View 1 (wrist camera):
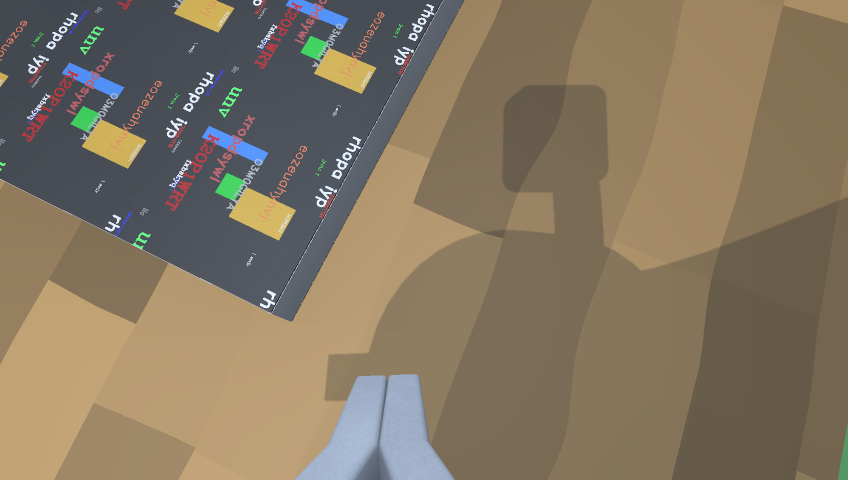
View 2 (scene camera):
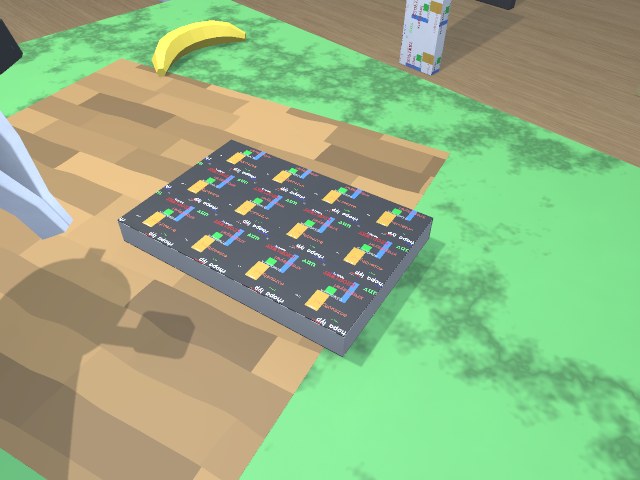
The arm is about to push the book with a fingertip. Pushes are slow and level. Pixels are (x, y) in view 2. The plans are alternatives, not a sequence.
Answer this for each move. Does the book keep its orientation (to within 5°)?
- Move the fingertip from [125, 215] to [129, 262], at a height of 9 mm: No
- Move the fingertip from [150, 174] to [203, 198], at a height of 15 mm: Yes
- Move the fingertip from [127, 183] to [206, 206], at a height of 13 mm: Yes
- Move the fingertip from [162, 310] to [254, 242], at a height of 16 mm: Yes
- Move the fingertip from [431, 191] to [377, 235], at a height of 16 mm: No
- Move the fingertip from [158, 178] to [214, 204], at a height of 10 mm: Yes
